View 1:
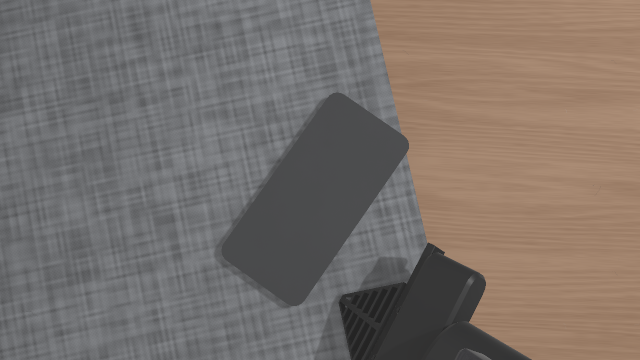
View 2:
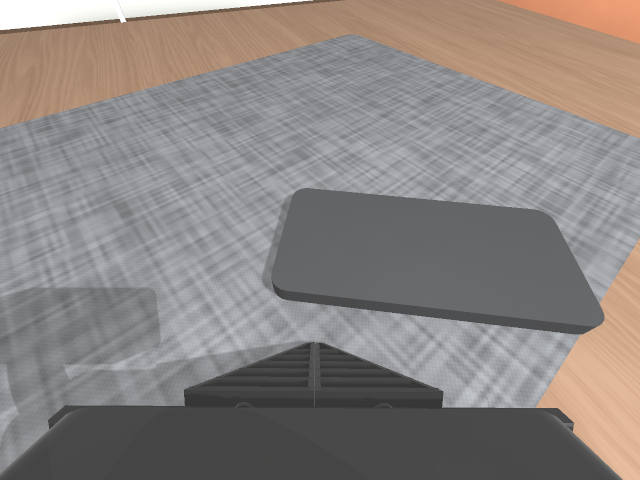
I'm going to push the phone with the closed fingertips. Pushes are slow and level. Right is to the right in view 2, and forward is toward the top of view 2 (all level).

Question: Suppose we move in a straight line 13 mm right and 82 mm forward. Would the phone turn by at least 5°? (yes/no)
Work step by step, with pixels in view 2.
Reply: The push goes from (314, 348) to (338, 209).
In view 2, it goes mostly up.
The center of mass is at (422, 250).
The push's line passes left of the center of mass.
Pushing up, left of the center of mass, turns it clockwise.
Answer: yes

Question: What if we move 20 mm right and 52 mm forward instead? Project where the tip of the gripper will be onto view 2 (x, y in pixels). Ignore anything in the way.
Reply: (354, 249)

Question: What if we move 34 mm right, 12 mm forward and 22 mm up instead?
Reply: (404, 297)

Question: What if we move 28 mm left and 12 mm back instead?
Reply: (243, 377)
